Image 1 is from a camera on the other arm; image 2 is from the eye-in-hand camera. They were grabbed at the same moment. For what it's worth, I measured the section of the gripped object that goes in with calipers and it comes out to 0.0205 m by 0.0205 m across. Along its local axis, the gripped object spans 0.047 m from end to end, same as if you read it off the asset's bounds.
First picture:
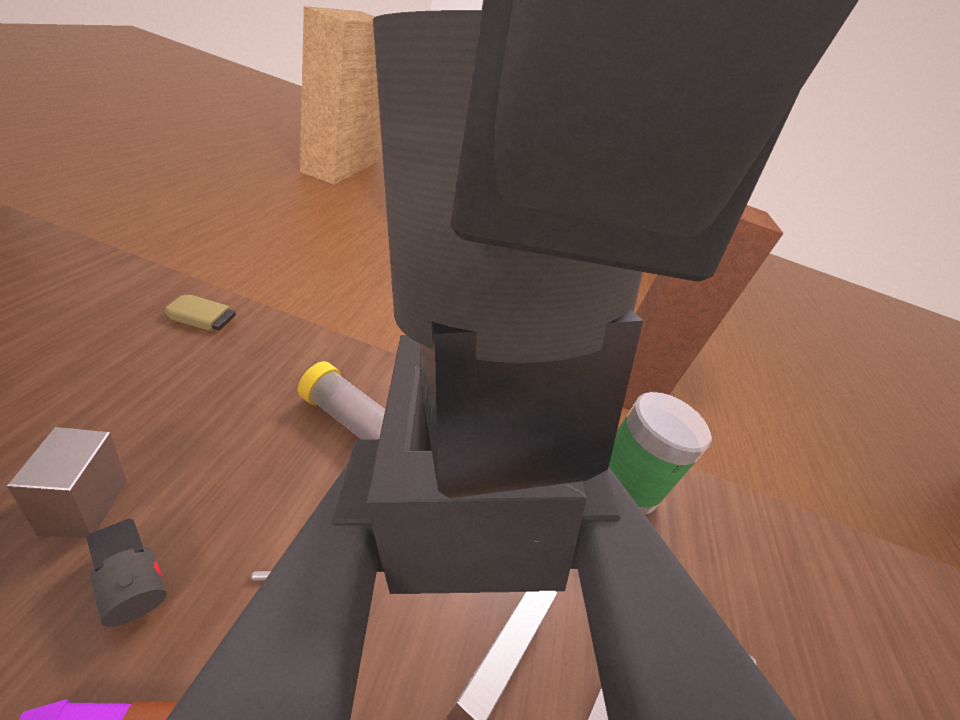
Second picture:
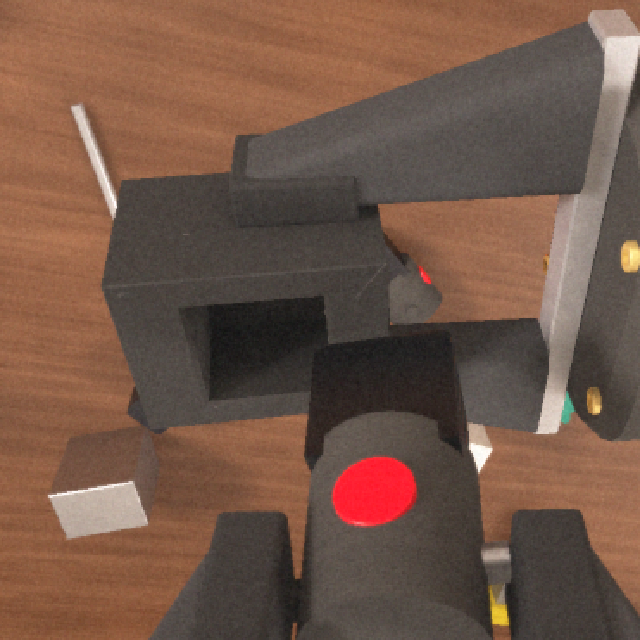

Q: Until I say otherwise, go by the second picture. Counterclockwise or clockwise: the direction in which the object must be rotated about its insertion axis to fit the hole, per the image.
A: clockwise

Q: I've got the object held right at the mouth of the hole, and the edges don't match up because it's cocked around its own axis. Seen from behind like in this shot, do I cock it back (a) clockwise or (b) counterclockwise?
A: a

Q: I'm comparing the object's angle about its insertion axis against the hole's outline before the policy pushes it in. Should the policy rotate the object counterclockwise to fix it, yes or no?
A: No.

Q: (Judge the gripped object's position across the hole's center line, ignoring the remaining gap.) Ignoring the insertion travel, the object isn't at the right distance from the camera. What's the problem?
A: It's too close to the camera.

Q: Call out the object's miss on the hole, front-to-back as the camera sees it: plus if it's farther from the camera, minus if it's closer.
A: -4.1 mm

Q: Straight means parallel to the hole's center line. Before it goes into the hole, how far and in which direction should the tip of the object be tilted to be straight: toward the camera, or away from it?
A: 2° toward the camera

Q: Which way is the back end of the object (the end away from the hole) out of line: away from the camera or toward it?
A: Toward it

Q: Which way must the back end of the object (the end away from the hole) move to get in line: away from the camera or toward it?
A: Away from the camera

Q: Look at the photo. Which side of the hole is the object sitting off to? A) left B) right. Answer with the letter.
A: B

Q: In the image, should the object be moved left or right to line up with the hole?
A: Left

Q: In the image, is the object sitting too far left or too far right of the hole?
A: Right

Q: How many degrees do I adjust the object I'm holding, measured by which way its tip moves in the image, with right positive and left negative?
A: -7°

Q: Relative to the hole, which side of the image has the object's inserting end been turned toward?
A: Right

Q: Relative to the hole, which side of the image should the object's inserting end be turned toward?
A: Left

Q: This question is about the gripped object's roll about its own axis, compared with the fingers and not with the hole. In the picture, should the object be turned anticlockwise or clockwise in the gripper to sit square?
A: clockwise

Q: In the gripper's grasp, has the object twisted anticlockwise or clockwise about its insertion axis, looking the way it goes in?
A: Anticlockwise

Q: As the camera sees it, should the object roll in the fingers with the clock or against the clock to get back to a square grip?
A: with the clock
